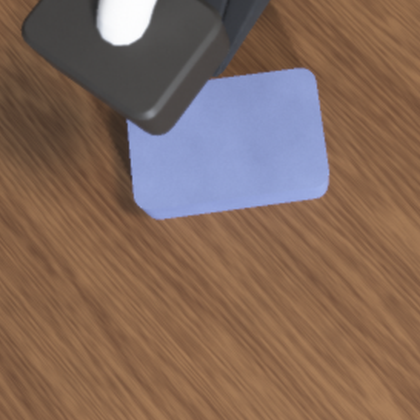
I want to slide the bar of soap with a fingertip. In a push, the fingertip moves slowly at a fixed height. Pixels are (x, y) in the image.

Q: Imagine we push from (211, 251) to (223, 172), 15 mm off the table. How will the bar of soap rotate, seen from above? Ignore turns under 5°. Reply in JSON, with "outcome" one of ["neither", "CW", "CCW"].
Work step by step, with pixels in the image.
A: In the image, it goes mostly up.
The center of mass is at (229, 144).
The push's line passes through the center of mass.
Pushing up, through the center of mass, slides it with almost no turn.
Answer: {"outcome": "neither"}
